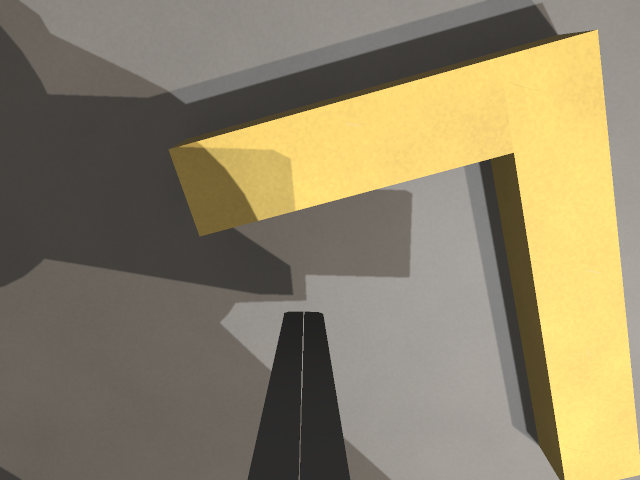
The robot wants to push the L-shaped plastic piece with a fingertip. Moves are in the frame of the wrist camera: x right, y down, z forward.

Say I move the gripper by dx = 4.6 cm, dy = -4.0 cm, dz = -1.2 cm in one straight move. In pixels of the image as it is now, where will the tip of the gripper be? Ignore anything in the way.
[532, 127]

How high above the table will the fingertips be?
1.1 cm

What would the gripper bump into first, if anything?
The L-shaped plastic piece

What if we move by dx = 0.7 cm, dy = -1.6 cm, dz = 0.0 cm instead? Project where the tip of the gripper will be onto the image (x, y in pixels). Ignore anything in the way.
[333, 249]

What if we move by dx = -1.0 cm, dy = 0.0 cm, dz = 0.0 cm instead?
[259, 321]

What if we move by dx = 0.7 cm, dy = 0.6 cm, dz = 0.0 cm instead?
[334, 348]
